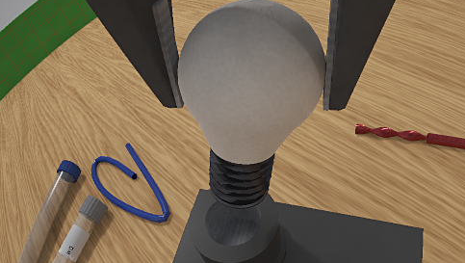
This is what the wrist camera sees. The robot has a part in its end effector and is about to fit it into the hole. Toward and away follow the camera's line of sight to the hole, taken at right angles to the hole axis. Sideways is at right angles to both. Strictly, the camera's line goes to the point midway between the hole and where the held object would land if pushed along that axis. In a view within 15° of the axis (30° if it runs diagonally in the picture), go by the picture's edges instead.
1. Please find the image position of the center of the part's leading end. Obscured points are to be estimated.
[238, 187]
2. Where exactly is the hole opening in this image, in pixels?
[232, 219]
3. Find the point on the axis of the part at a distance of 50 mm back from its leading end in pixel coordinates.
[261, 10]
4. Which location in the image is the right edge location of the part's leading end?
[264, 184]
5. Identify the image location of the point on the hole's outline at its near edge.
[239, 244]
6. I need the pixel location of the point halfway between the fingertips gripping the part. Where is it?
[251, 101]
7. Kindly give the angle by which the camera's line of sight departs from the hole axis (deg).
30°
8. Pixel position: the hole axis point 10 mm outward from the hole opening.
[227, 203]
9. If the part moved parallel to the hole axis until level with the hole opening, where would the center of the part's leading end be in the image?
[245, 214]
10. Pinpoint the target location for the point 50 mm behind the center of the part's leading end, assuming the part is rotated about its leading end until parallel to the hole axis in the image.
[203, 29]
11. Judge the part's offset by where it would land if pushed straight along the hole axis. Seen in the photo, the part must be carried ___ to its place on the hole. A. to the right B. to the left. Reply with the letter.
B
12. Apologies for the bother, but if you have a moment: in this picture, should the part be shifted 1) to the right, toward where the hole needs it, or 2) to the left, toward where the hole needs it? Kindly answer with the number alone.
2
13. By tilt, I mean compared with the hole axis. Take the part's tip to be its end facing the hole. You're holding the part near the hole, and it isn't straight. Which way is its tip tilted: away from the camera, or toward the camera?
toward
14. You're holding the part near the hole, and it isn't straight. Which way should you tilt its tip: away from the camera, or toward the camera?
away
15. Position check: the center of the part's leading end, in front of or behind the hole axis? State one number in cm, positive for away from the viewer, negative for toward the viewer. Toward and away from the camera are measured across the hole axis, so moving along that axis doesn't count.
0.04
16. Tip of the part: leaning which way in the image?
Left
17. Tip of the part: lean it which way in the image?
Right
